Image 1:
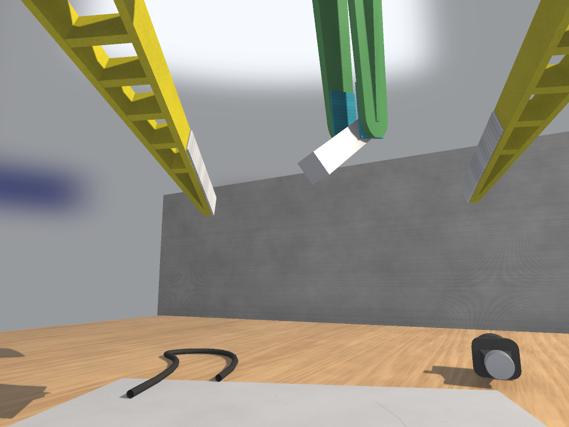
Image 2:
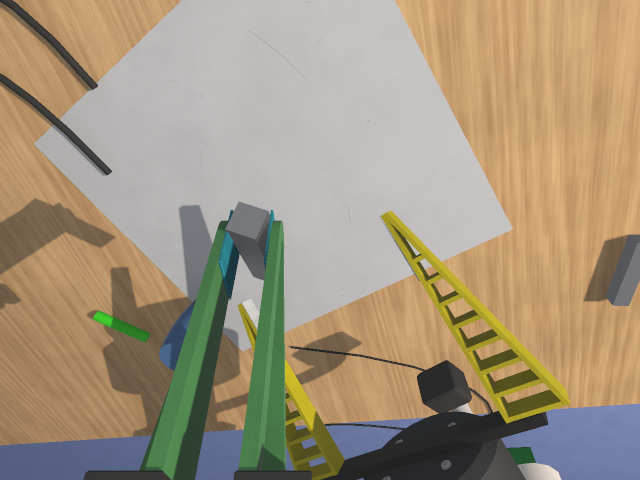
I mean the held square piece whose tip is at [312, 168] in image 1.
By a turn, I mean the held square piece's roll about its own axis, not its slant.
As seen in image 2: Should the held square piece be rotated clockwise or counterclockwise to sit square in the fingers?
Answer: Counterclockwise
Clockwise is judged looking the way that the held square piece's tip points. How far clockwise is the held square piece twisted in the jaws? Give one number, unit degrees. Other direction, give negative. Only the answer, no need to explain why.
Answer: 19.7
